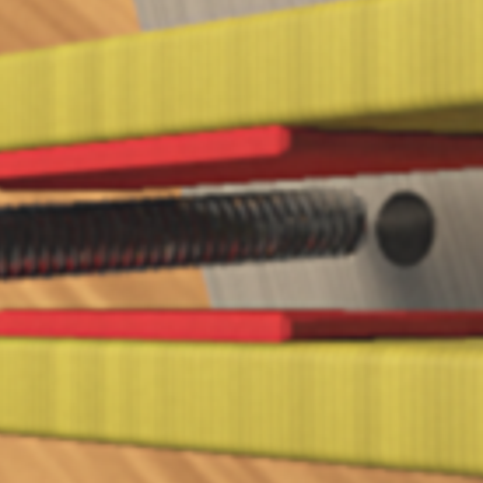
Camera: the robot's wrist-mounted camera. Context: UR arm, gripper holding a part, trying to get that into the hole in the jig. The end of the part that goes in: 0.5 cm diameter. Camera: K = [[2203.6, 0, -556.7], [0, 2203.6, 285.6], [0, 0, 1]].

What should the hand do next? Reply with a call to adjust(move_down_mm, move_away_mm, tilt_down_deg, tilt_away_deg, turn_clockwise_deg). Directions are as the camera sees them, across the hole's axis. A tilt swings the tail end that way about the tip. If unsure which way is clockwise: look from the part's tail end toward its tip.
adjust(0.5, -2.1, -2, 0, 0)
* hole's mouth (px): (405, 228)
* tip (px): (344, 221)
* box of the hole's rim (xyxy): [374, 189, 436, 267]
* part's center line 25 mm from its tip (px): (41, 240)
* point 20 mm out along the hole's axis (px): (167, 231)
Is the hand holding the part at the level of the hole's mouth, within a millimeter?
no
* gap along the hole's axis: 3.1 mm
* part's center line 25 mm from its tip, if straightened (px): (41, 225)
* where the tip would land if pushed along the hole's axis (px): (379, 221)
